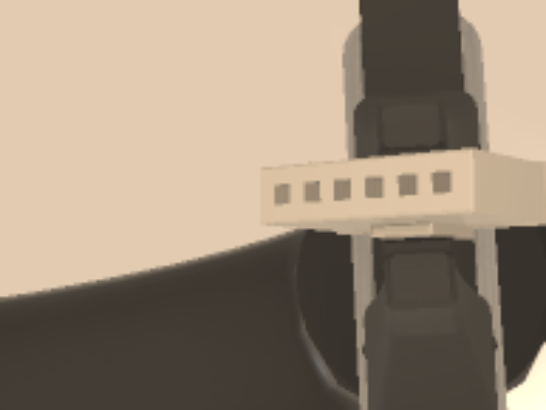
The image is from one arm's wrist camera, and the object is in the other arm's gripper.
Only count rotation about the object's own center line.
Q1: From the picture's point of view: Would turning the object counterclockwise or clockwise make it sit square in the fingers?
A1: Counterclockwise

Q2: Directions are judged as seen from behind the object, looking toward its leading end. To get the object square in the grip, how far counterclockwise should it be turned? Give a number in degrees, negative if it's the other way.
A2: -3
